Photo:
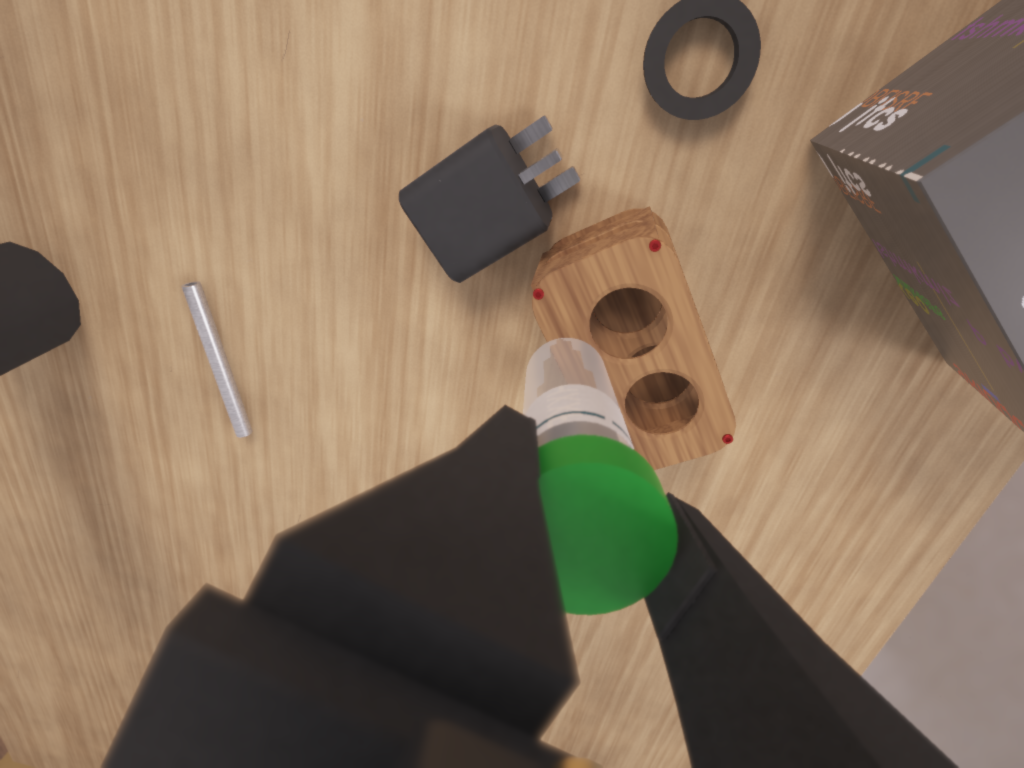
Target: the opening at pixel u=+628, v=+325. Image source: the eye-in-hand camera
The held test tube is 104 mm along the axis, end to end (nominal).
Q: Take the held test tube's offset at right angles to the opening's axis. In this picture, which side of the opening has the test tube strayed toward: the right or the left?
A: It has strayed toward the left.
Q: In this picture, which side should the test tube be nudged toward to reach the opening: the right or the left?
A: It should be nudged toward the right.
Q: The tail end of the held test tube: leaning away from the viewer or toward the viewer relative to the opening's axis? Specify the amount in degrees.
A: toward, 9 deg
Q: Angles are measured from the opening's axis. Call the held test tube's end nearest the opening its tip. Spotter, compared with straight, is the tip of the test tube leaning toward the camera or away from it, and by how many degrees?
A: Away from the camera, 9°
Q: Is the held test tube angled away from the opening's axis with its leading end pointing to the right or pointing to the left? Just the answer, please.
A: left
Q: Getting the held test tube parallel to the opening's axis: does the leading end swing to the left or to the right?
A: right
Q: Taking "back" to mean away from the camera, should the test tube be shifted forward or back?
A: forward
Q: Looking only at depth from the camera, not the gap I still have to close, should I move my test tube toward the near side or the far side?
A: Toward the near side.
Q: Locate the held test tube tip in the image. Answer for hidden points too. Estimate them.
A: [565, 375]
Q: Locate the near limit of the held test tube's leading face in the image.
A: [566, 341]
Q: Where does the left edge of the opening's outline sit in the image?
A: [589, 324]
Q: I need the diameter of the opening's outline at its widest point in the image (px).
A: 79 px
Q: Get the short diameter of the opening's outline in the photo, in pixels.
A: 71 px
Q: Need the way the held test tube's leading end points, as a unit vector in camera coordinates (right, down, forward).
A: [0.05, -0.34, 0.94]
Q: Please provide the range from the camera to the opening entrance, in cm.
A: 22.7 cm
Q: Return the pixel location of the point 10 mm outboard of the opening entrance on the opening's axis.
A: [628, 336]
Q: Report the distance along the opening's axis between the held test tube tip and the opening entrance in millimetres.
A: 22.4 mm
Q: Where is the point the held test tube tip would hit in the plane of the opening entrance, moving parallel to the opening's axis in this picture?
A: [569, 349]
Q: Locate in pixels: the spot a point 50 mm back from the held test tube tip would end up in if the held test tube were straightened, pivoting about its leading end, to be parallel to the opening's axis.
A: [553, 455]
